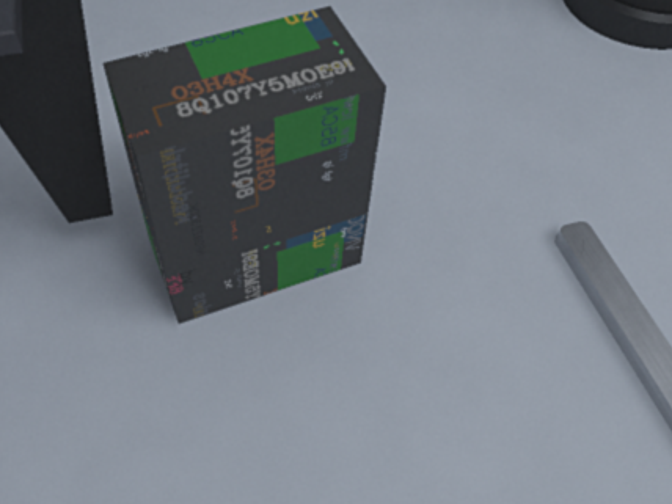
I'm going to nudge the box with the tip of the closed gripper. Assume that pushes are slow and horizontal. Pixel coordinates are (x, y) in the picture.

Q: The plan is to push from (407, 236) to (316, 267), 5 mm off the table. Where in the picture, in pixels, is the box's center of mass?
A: (249, 176)

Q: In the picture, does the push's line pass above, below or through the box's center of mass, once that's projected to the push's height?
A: Below it

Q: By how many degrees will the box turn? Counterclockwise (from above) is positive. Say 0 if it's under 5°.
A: -12
